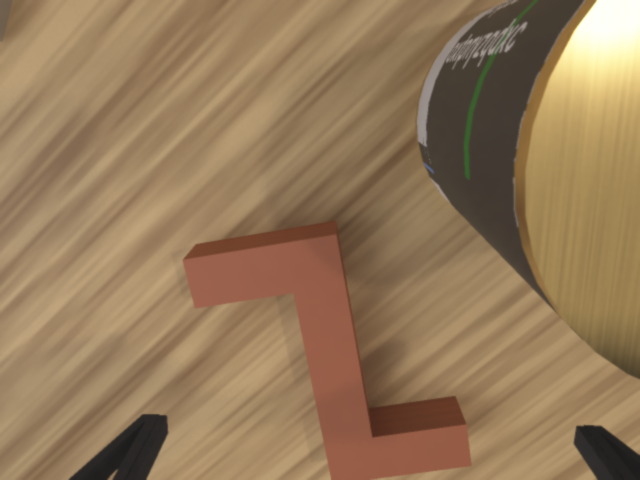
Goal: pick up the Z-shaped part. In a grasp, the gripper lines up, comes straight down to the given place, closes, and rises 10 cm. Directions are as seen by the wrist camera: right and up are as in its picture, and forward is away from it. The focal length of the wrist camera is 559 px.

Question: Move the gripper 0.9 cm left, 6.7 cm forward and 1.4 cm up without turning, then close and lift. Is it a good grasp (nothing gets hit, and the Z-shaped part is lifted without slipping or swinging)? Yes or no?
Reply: Yes

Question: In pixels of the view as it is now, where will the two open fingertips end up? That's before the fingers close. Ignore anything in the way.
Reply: (193, 320) and (459, 326)

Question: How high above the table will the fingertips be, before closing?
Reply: 0.9 cm
